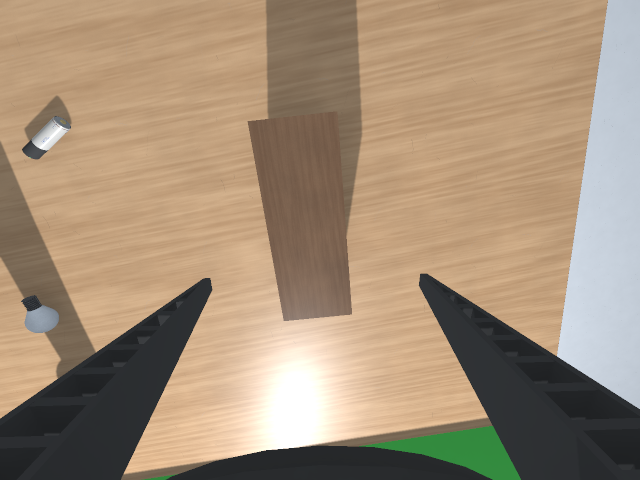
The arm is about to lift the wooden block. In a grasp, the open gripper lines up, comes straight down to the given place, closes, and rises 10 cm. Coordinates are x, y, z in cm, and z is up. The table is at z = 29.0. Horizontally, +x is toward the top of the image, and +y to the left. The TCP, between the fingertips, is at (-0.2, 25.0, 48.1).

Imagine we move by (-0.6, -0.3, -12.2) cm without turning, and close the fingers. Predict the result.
It's held firmly, and lifts cleanly.
